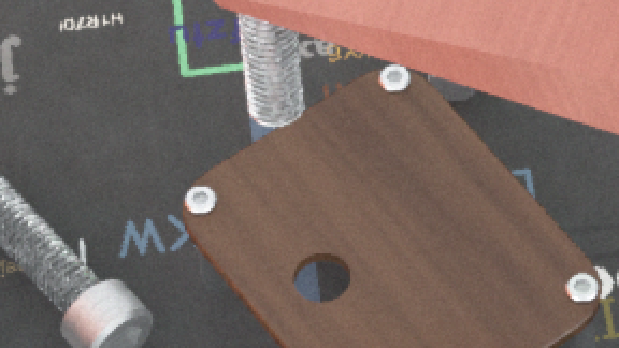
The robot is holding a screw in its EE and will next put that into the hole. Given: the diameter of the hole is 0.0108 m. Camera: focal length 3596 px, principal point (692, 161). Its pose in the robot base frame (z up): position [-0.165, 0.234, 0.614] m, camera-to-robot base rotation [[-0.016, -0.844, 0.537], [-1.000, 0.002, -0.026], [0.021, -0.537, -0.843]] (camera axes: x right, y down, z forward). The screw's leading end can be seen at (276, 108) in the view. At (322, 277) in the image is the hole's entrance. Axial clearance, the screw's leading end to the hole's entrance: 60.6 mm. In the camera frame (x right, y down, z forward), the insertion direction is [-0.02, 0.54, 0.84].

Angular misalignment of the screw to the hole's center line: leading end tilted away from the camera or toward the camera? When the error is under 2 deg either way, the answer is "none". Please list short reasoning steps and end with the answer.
If it were straight, the screw would be seen about 34° from end-on
It's seen about 44° from end-on
Its rear end leans 44 - 34 = 10° away from the camera, so its leading end points toward the camera
Final answer: toward
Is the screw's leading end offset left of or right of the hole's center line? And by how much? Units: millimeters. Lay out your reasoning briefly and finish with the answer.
Leading end at (276, 108), hole at (322, 277)
Gap along the axis ≈ 60.6 mm
Pushed straight in, it lands at (301, 285)
Its miss has a component of 21.7 px left
Scale that way ≈ 5.35 px/mm
Offset = 21.7 / 5.35 = 4.1 mm
Final answer: left, 4.1 mm
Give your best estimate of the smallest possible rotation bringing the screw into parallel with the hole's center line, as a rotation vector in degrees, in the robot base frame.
[0, -11, 0]
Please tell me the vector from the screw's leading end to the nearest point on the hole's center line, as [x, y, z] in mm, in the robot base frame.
[1.7, -3.8, 0.0]
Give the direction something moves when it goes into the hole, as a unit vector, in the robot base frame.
[0.00, 0.00, -1.00]
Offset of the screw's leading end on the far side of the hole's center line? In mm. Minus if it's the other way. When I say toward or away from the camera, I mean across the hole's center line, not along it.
-1.1
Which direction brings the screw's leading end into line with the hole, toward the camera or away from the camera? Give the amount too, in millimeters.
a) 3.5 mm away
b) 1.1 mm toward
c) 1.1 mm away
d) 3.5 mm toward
c
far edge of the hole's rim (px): (318, 253)
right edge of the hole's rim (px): (350, 273)
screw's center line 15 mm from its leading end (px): (270, 47)
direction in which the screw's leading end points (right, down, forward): [-0.01, 0.68, 0.73]
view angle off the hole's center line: 31 deg
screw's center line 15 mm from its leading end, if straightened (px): (269, 60)
